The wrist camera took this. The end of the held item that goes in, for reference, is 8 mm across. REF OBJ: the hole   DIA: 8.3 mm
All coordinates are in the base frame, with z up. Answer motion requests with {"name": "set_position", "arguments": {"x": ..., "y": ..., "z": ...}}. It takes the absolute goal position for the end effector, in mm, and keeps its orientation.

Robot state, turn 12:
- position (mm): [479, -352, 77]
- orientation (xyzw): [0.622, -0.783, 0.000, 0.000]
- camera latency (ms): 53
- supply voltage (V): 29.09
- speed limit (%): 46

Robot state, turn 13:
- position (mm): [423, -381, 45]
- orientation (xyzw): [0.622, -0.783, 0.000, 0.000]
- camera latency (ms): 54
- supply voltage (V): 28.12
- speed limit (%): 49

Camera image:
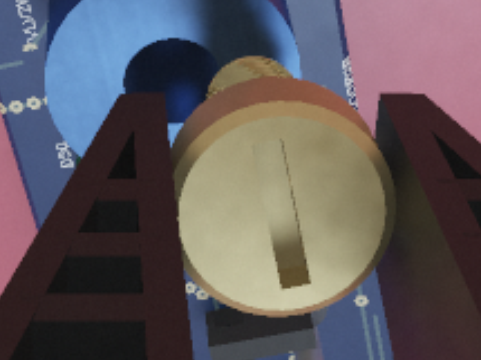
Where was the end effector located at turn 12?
[479, -352, 77]
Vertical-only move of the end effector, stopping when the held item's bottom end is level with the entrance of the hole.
{"name": "set_position", "arguments": {"x": 423, "y": -381, "z": 42}}
